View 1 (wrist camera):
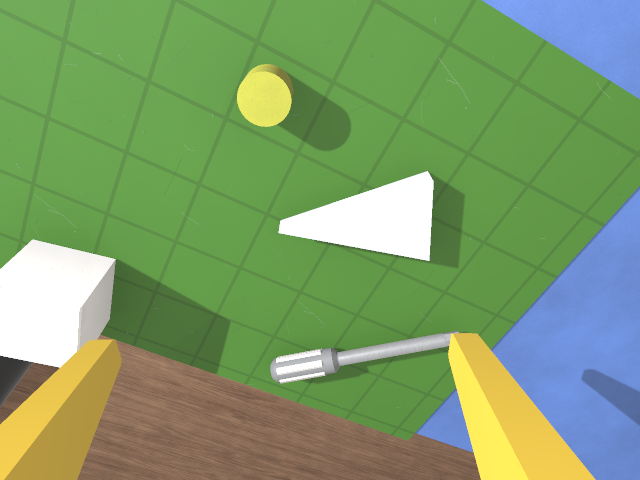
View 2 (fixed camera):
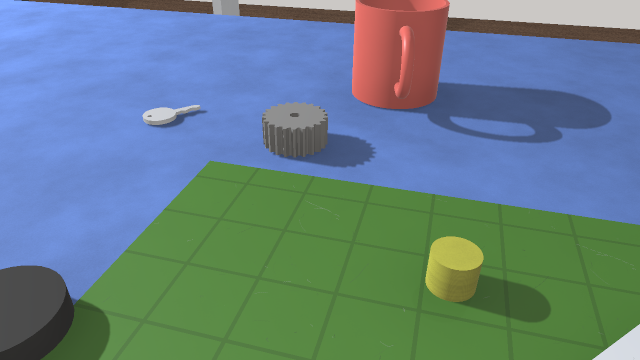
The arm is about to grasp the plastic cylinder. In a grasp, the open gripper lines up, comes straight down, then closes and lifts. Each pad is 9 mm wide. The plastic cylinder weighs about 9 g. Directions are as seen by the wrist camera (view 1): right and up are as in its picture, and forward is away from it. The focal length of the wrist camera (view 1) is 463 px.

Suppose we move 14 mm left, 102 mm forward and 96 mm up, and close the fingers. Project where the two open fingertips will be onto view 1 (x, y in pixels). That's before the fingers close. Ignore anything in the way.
(182, 95) and (358, 92)

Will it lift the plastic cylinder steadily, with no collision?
Yes

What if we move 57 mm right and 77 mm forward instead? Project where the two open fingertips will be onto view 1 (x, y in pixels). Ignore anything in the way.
(336, 305) and (535, 302)
